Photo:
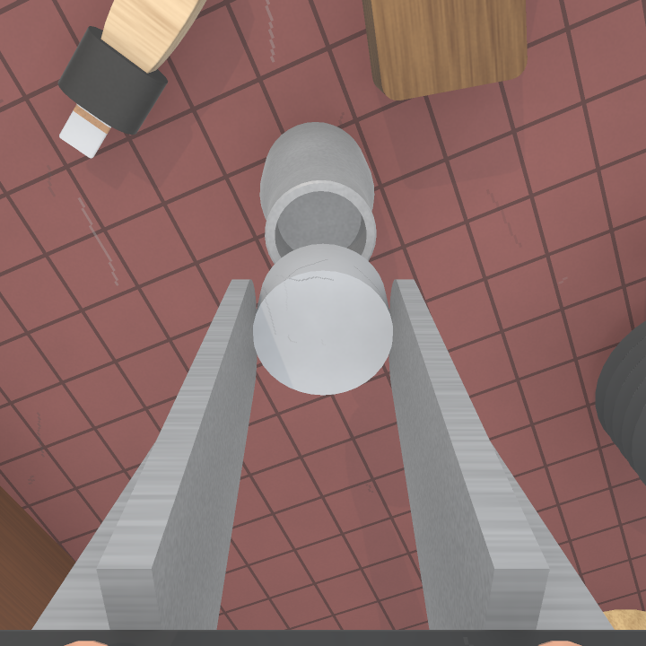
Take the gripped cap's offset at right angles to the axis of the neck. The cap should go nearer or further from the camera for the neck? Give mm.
Nearer, 14.1 mm.
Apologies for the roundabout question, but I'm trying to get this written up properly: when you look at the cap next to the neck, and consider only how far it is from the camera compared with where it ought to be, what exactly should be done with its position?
Move it closer to the camera
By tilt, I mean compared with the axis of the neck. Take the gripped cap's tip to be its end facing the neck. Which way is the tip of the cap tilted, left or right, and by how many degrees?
Right, 1.8 degrees
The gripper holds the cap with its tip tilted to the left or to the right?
The tip is tilted to the right.
